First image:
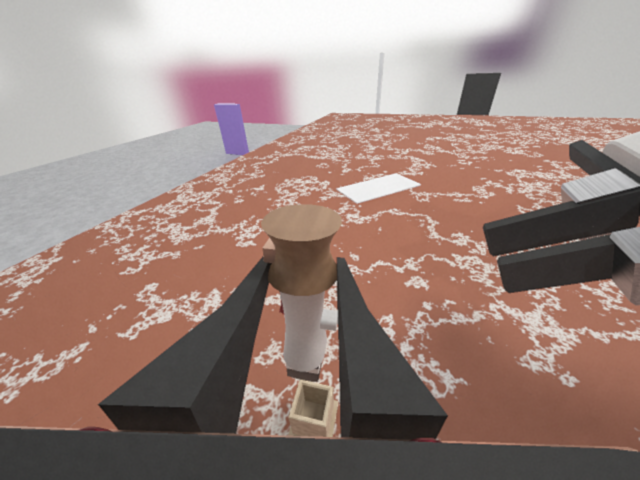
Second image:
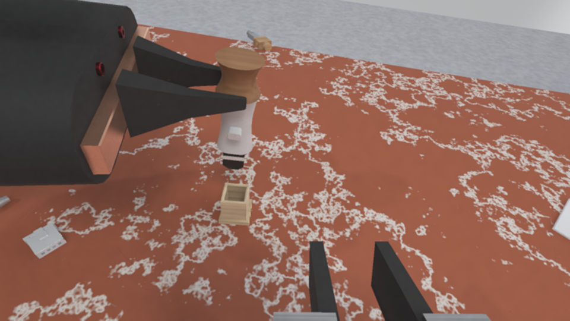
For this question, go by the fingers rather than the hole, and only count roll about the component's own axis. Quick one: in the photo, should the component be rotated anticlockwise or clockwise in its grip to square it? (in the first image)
It should be rotated anticlockwise in its grip.

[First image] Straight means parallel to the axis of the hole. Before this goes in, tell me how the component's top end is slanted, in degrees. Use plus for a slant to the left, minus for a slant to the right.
-4°

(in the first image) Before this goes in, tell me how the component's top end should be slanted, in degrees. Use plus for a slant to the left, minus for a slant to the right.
+4°

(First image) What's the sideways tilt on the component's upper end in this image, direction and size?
Right, 4°

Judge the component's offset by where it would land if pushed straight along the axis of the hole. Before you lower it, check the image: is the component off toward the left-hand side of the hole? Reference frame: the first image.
Yes

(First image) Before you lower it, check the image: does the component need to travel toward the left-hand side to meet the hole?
No

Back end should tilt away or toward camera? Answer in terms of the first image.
toward

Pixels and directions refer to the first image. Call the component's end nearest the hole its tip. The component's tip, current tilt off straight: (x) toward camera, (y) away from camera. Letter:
x

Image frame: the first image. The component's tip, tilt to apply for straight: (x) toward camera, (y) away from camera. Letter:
y
